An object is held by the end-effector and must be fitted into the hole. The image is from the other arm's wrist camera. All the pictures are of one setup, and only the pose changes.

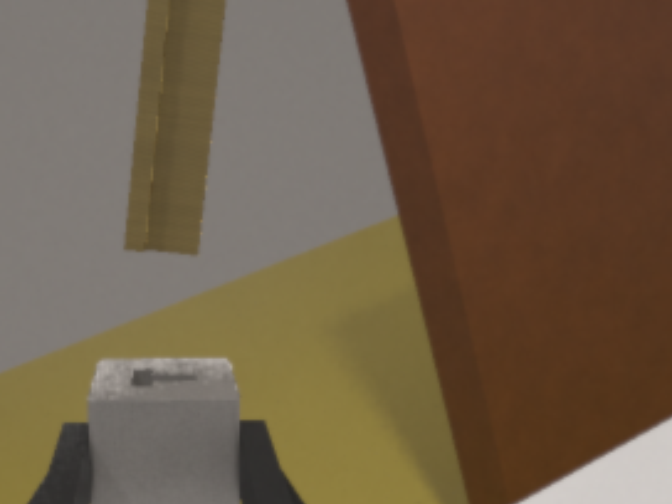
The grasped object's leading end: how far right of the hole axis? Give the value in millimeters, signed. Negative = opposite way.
+0.1
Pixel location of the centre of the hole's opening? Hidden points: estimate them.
[163, 376]
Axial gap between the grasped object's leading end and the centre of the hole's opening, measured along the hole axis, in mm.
24.7 mm

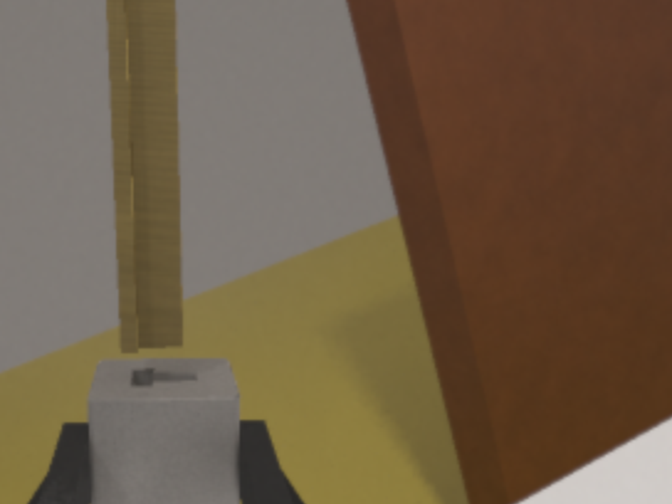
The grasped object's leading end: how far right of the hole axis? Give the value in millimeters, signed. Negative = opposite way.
-1.8
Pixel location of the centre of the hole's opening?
[163, 376]
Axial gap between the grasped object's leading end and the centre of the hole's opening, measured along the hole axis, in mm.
5.6 mm

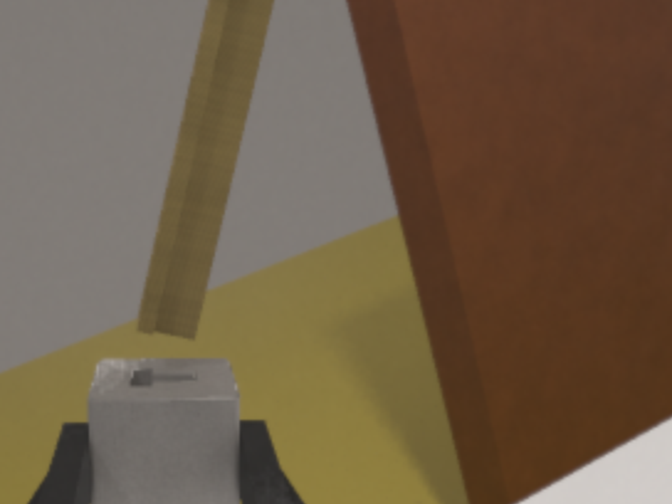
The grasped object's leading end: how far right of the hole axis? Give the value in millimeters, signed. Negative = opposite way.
+0.3
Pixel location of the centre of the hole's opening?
[163, 376]
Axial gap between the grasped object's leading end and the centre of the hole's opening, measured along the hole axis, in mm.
6.9 mm

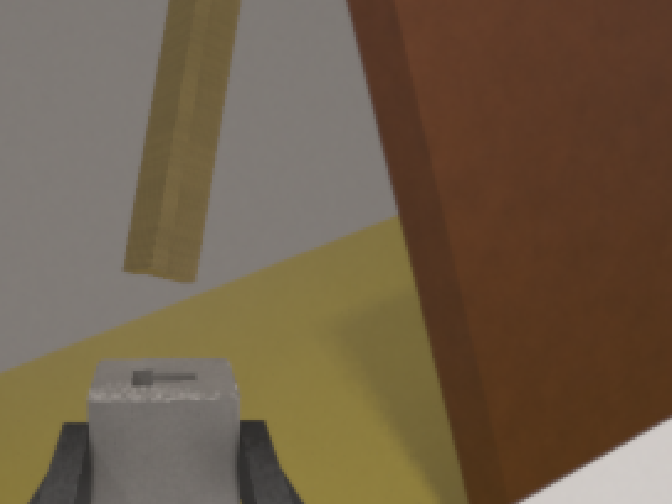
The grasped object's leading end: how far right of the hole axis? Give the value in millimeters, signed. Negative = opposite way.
0.0
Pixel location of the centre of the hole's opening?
[163, 376]
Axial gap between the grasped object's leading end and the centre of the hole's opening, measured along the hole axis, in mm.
17.9 mm

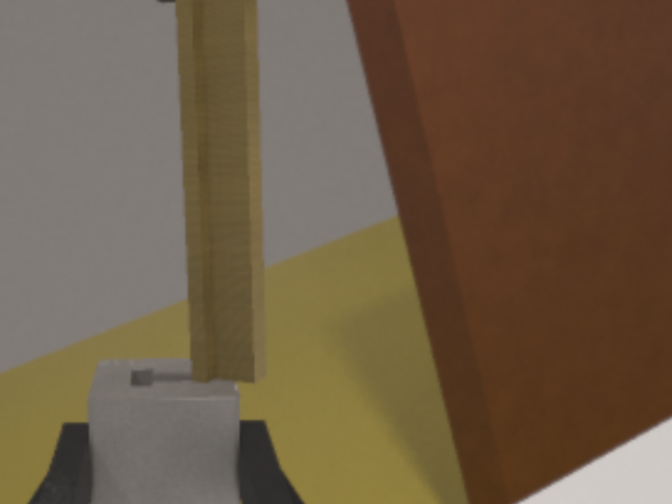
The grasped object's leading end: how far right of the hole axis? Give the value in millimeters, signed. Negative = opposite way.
+12.1
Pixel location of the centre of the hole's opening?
[163, 376]
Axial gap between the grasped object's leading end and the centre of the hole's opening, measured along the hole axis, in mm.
0.4 mm

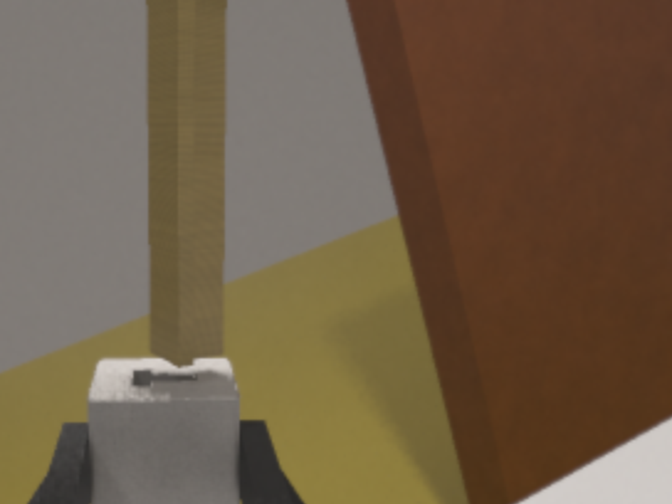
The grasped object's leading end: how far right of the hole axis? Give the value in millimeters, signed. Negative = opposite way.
+4.7
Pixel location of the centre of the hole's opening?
[163, 376]
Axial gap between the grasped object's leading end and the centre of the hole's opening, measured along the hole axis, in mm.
3.8 mm

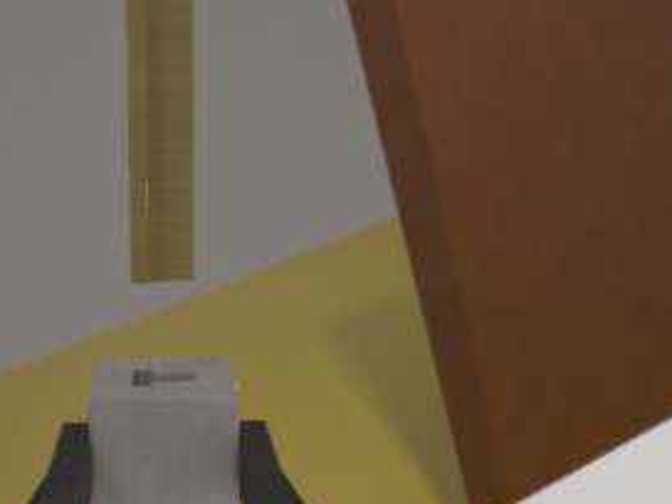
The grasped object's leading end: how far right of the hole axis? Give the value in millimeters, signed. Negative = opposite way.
0.0
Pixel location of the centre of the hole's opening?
[163, 376]
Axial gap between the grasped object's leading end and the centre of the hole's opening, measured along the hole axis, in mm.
17.4 mm

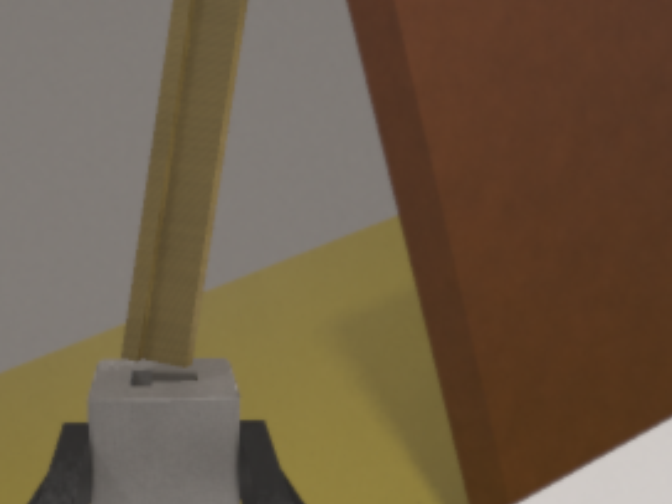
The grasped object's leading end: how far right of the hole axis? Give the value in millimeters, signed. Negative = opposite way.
-0.7
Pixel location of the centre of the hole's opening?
[163, 376]
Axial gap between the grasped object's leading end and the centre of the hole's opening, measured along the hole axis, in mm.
3.6 mm
